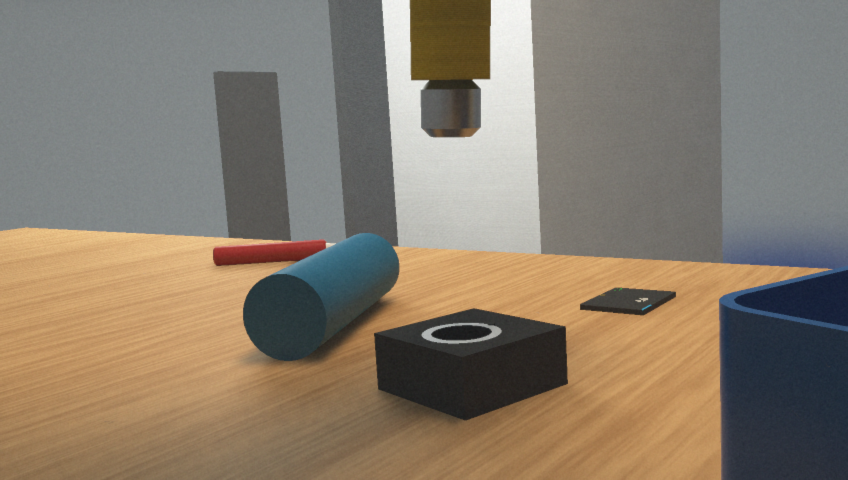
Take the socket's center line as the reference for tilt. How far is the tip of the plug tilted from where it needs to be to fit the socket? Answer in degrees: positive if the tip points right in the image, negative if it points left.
-3°

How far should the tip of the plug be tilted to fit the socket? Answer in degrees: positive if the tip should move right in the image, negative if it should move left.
+3°

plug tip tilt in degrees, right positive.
-3

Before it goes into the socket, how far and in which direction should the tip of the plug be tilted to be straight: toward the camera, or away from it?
3° toward the camera
